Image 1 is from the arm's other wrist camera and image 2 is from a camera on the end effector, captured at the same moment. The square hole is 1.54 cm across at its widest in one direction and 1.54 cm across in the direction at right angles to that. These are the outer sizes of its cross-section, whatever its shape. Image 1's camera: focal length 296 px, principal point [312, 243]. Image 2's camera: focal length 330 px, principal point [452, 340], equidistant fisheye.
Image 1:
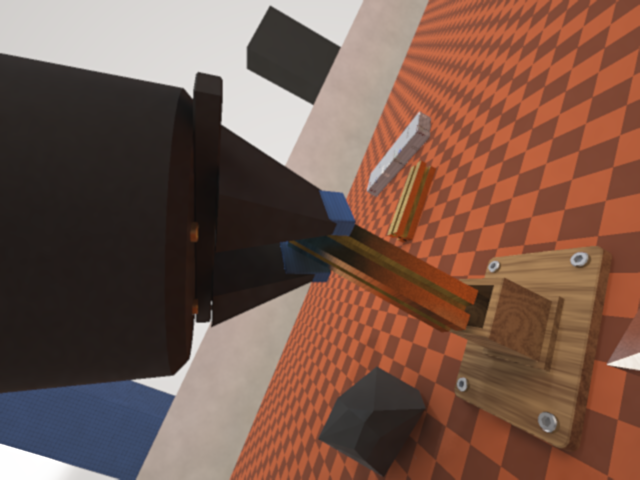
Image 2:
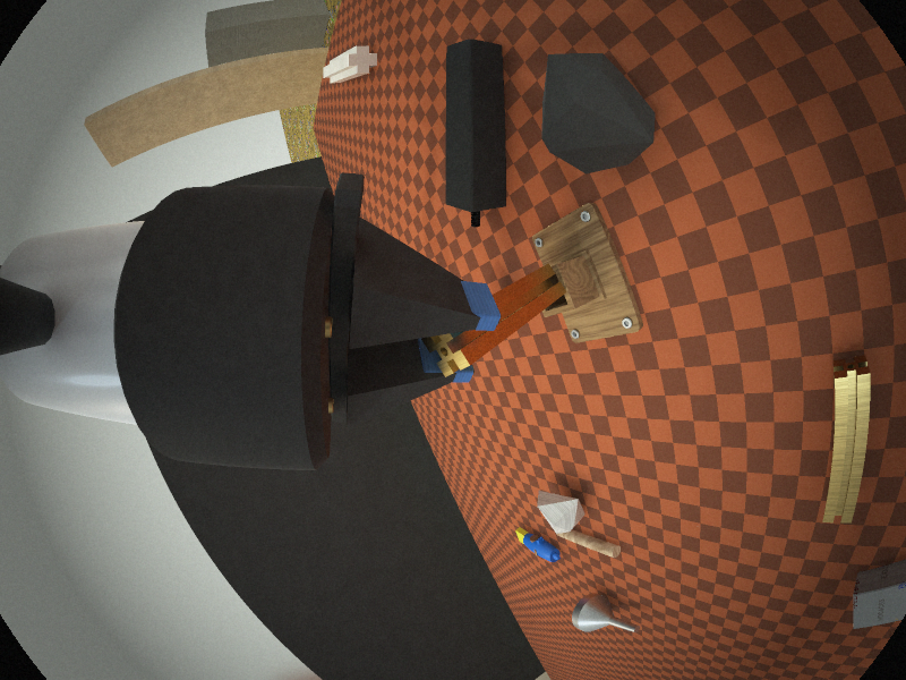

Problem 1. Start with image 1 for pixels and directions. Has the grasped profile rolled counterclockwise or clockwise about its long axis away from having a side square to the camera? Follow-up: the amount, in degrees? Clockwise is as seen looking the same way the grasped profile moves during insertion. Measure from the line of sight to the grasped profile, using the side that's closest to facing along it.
counterclockwise, 22 degrees

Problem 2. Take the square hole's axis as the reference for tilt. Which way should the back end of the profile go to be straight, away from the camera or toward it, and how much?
Toward the camera, 13 degrees.

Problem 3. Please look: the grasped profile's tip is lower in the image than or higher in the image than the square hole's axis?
lower

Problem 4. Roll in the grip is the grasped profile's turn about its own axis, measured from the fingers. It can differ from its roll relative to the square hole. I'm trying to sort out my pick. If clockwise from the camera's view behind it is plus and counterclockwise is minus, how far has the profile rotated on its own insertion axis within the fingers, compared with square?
27°

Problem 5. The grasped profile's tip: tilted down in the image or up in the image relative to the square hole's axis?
down

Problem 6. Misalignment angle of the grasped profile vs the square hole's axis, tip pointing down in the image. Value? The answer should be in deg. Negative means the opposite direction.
4

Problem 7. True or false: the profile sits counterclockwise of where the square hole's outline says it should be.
True.

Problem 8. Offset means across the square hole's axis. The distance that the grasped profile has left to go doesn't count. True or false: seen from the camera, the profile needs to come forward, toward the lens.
True

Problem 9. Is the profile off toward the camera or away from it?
away
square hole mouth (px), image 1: [471, 305]
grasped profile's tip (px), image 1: [459, 312]
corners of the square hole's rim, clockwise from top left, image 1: [461, 285], [494, 285], [482, 328], [450, 323]
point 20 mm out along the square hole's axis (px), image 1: [424, 283]
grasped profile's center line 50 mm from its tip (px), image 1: [337, 245]
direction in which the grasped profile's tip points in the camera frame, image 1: [0.87, 0.48, -0.07]
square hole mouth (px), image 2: [550, 292]
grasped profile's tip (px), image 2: [546, 284]
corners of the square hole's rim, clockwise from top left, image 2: [533, 281], [555, 272], [567, 304], [545, 311]
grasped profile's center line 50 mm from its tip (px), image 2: [477, 329]
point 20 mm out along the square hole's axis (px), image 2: [519, 304]
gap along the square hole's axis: 2.6 mm
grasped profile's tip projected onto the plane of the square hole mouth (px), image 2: [549, 283]
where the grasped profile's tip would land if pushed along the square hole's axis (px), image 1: [464, 315]
